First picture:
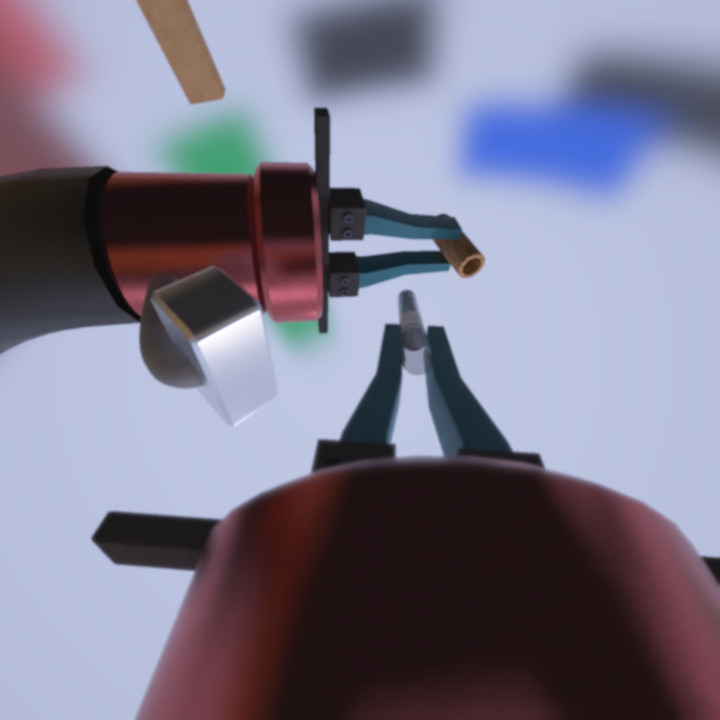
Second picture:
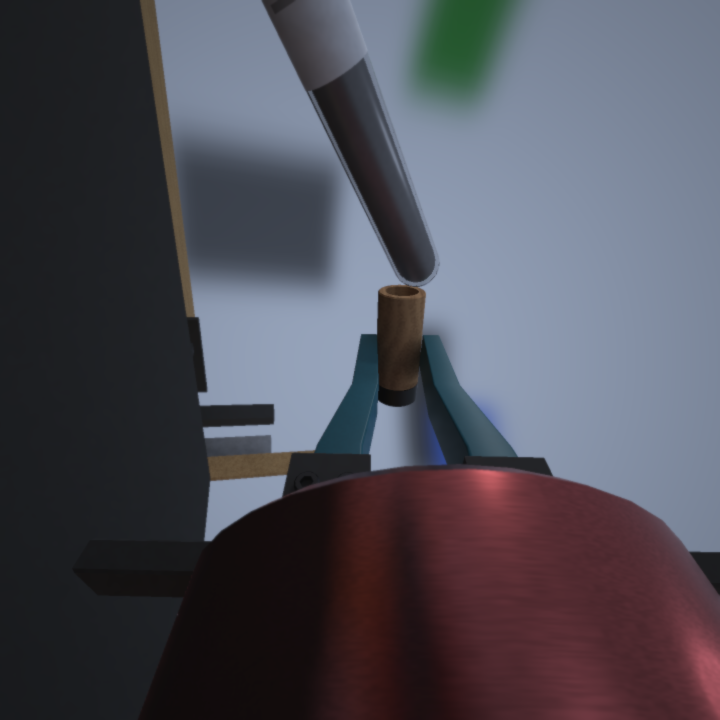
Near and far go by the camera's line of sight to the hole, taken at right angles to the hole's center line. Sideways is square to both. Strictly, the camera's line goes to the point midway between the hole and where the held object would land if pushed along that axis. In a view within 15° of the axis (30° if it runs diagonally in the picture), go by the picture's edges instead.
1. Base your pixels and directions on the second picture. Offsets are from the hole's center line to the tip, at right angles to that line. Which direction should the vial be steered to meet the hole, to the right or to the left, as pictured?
It should be steered to the left.
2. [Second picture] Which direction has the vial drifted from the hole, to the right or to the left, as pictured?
It has drifted to the right.
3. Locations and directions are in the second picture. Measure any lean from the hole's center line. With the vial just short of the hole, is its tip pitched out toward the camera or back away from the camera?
Back away from the camera
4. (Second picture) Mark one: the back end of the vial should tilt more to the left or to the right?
right
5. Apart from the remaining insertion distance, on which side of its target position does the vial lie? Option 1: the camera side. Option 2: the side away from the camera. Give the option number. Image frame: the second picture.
1
